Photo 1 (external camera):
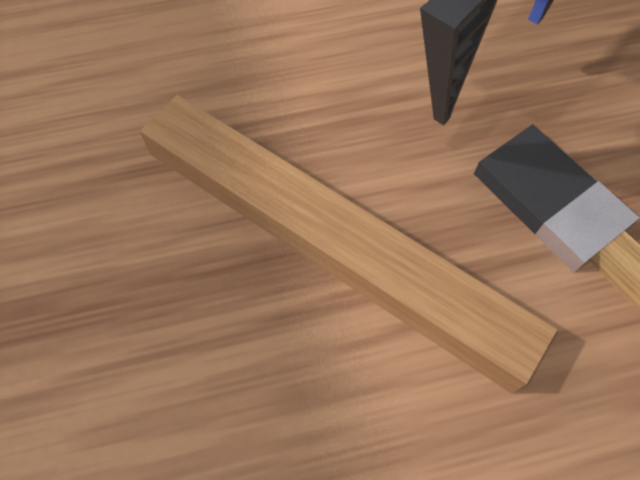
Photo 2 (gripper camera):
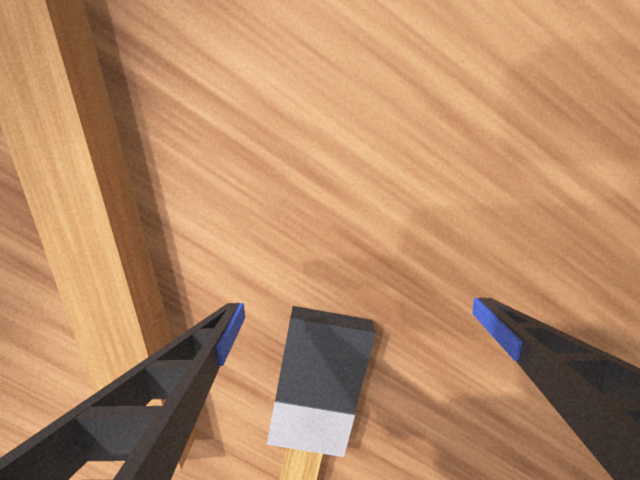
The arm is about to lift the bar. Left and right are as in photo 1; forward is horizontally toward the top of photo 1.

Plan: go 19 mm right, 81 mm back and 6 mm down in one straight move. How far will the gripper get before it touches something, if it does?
All the way
